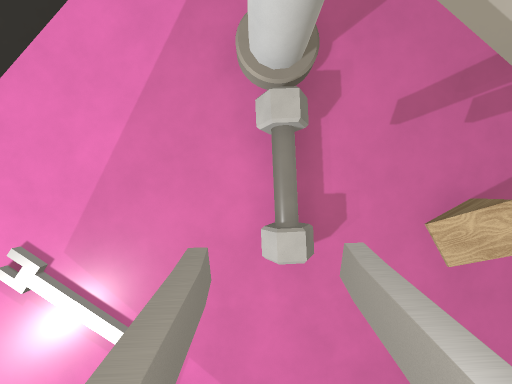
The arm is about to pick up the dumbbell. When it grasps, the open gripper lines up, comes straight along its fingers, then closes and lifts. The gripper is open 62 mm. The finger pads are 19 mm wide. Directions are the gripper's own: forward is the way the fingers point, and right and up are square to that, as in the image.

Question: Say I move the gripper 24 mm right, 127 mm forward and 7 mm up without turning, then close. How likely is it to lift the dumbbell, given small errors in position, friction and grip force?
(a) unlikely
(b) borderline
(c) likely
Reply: b
